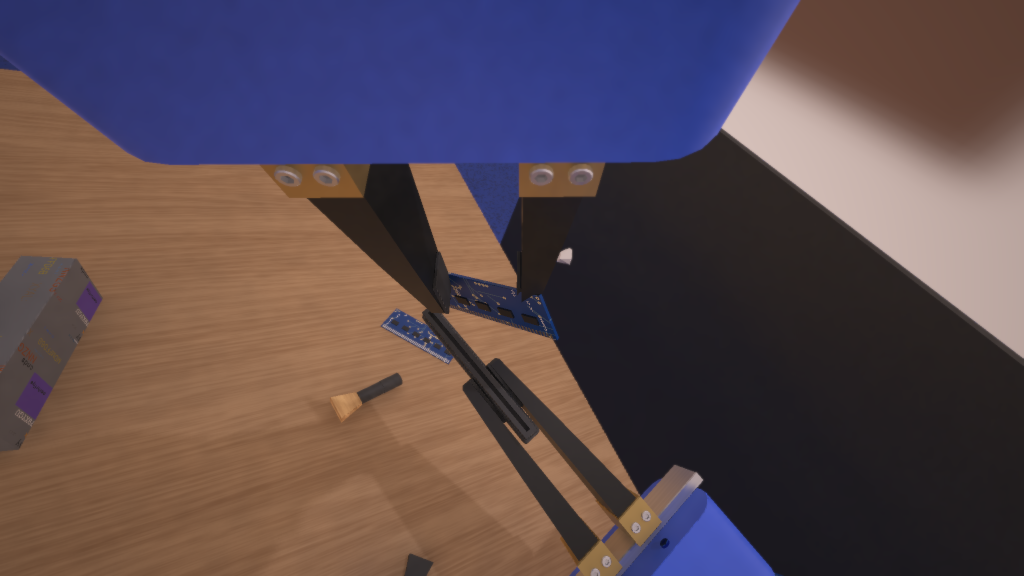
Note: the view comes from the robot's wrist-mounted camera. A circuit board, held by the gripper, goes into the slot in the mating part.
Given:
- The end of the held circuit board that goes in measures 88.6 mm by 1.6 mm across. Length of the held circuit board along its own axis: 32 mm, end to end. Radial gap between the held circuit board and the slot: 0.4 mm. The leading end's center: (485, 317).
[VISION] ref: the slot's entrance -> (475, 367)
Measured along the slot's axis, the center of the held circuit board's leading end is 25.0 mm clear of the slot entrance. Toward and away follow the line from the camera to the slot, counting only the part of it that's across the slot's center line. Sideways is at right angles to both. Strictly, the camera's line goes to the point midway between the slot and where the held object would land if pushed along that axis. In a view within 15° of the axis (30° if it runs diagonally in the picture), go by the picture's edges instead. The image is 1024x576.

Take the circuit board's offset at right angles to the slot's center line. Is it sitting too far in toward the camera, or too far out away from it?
Too far out away from it
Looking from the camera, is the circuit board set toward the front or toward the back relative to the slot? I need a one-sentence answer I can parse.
It is set toward the back.
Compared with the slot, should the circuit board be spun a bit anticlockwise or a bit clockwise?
clockwise
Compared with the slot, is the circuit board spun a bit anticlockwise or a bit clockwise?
anticlockwise
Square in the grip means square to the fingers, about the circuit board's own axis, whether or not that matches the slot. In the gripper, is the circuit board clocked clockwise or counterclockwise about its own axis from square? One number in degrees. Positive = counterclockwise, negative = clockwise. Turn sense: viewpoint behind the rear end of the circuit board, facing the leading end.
-31
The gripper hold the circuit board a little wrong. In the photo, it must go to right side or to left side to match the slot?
Left side
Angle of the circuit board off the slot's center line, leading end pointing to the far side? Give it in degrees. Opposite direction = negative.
-25
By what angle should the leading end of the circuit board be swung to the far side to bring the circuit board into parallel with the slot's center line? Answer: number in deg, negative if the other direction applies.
25
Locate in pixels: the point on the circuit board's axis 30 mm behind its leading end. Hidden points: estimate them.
(462, 278)
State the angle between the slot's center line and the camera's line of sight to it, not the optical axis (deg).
13°
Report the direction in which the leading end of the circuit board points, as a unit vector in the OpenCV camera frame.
[0.31, 0.66, 0.68]
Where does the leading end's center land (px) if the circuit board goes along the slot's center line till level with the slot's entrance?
(488, 331)
